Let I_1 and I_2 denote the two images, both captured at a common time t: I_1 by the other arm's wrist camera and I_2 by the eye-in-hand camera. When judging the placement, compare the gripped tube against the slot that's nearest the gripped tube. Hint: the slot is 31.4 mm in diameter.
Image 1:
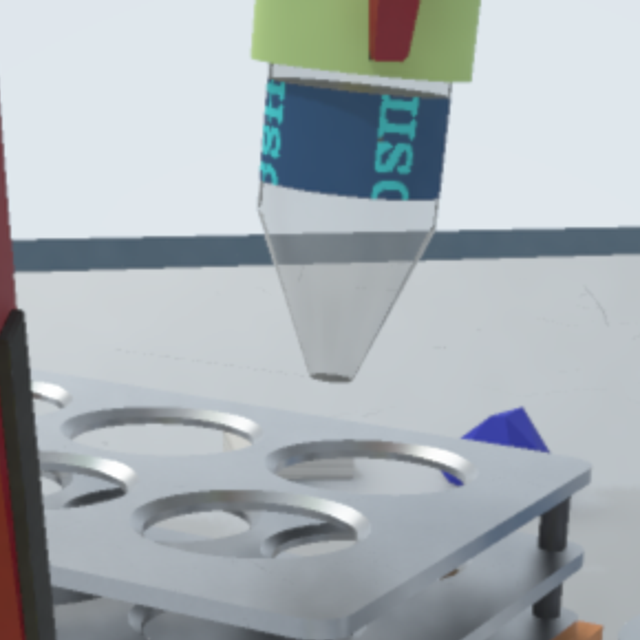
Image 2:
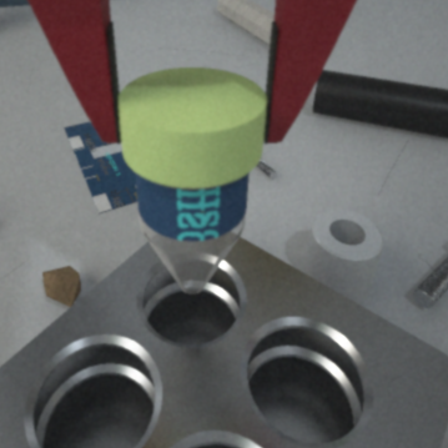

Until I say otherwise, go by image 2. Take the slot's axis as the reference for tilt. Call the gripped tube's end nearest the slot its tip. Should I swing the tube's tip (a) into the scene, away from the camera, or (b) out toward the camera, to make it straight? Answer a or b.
a
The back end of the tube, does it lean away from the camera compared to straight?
Yes
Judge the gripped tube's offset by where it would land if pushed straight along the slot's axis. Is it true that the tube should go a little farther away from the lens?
Yes
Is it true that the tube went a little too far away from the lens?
No
